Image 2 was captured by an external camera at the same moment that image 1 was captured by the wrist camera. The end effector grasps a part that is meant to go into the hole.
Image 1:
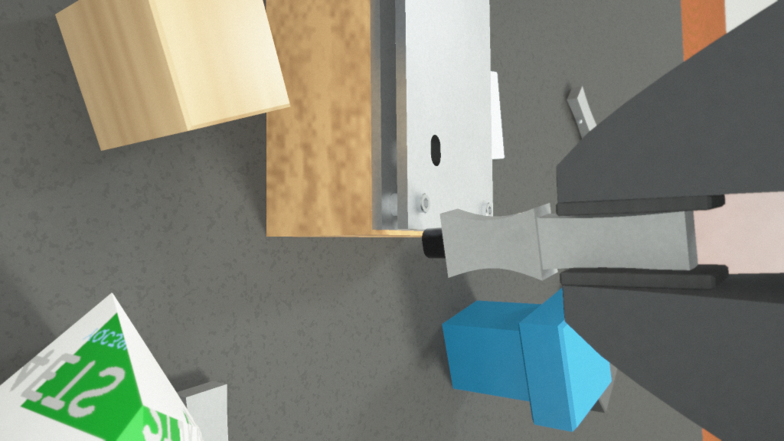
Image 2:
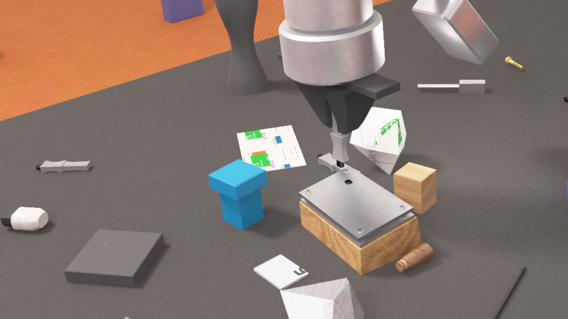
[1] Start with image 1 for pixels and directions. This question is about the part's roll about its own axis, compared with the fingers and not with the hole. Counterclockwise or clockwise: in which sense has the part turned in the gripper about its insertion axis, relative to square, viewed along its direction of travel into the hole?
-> Counterclockwise

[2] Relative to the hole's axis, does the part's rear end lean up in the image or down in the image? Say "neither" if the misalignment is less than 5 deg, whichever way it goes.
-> neither

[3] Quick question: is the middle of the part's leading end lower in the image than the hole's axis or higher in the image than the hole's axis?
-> lower

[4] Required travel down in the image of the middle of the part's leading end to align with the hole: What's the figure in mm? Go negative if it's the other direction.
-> -20

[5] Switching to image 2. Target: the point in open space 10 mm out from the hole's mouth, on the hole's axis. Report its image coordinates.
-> [346, 171]

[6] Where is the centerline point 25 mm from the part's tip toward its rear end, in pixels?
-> [339, 136]

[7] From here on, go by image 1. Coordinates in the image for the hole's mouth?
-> [435, 150]

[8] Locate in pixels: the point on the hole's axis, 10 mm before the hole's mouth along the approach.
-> [477, 146]

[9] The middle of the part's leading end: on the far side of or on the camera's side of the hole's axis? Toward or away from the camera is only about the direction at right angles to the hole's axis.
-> camera's side

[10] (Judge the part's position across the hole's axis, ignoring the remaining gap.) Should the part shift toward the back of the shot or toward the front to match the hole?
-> Toward the back

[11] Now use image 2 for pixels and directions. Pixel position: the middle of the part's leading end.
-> [340, 166]

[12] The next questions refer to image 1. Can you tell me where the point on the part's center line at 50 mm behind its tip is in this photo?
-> [682, 238]

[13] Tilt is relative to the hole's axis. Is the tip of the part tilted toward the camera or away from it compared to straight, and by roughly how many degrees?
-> Away from the camera, 9°

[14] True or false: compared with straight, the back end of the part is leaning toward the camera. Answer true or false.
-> true

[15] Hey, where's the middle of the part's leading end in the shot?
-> [428, 243]

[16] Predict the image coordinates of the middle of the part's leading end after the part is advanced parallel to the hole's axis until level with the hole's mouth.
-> [421, 243]

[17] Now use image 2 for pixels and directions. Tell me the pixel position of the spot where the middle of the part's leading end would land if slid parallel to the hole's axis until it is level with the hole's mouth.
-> [340, 167]

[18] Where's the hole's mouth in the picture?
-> [348, 182]

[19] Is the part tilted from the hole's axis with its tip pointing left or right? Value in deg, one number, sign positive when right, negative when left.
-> -9

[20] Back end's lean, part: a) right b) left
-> a

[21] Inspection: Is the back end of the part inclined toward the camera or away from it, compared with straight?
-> The back end is inclined 4° away from the camera.

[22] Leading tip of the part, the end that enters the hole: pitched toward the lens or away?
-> Toward the lens
